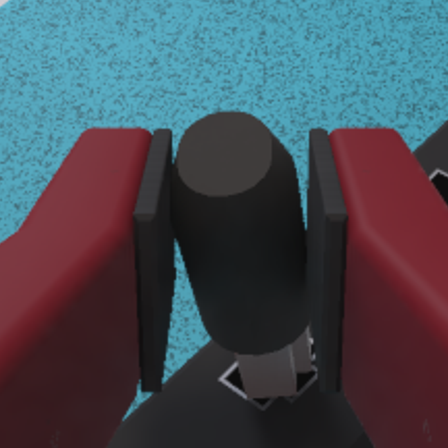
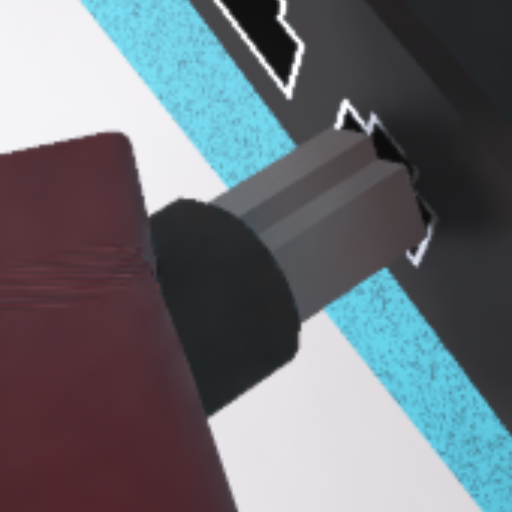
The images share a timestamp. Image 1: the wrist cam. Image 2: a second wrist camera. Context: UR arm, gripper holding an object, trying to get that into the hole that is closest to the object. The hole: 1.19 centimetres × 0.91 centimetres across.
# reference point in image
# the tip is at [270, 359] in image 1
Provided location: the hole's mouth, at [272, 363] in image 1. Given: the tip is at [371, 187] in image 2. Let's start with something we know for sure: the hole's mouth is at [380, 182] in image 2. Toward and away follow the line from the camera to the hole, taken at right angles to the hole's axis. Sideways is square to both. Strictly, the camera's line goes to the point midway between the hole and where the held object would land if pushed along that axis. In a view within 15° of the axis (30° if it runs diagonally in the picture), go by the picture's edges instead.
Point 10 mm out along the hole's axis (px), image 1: [267, 317]
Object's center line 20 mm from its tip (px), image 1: [252, 276]
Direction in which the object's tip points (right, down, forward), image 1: [0.13, 0.61, 0.78]
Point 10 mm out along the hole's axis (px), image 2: [282, 230]
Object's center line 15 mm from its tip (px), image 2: [235, 276]
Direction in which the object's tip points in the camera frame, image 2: [0.80, -0.39, 0.45]
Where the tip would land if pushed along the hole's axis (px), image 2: [380, 183]
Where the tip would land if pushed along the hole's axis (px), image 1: [271, 363]

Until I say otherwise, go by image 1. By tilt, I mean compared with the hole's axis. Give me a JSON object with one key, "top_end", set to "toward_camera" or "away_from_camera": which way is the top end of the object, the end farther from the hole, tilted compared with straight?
{"top_end": "toward_camera"}

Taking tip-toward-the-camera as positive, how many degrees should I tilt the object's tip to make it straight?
7 degrees

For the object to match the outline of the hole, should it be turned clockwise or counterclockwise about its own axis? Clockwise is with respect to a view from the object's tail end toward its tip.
Clockwise

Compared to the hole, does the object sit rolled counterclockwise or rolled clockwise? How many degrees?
42° counterclockwise

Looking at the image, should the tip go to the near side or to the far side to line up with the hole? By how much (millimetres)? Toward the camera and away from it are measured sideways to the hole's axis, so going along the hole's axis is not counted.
0 mm
